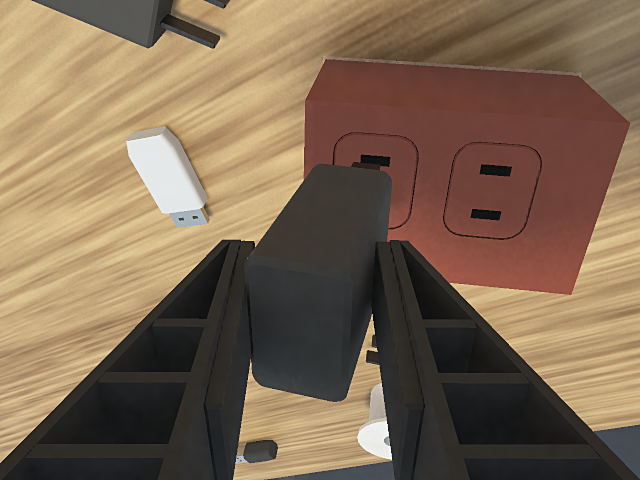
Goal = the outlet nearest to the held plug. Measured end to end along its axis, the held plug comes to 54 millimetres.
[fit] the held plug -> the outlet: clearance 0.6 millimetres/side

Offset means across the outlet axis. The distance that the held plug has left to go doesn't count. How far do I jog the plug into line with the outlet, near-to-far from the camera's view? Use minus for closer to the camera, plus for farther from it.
+4.3 mm
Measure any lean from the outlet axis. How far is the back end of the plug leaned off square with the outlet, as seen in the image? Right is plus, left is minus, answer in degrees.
-8°
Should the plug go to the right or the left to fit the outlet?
It should go to the right.
